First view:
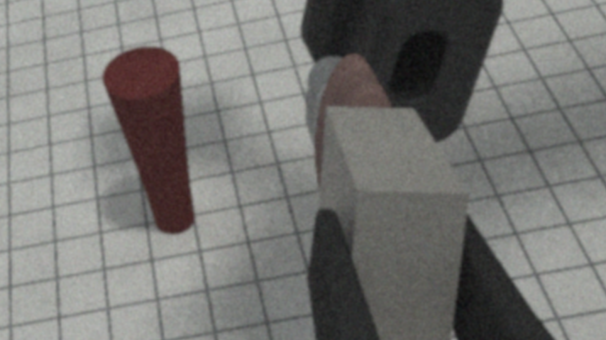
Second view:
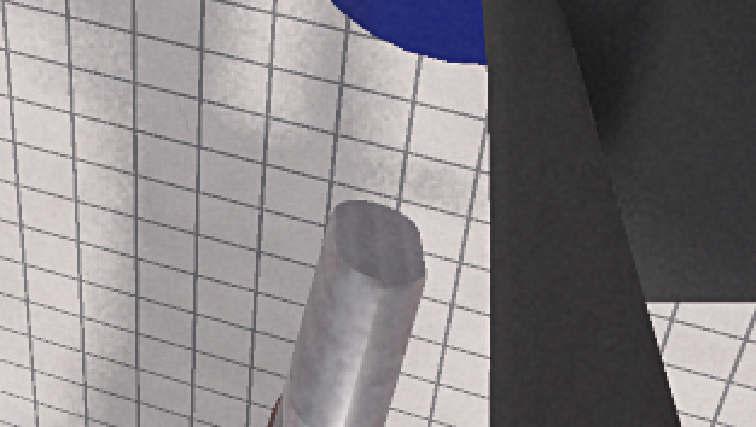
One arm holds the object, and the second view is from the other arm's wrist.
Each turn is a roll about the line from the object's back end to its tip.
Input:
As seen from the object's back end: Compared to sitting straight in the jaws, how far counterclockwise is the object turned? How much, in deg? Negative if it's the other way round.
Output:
-0.1
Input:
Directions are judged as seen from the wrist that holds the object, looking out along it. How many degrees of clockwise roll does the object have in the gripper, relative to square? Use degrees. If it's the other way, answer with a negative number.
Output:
0.1
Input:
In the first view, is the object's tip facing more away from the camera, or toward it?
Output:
away
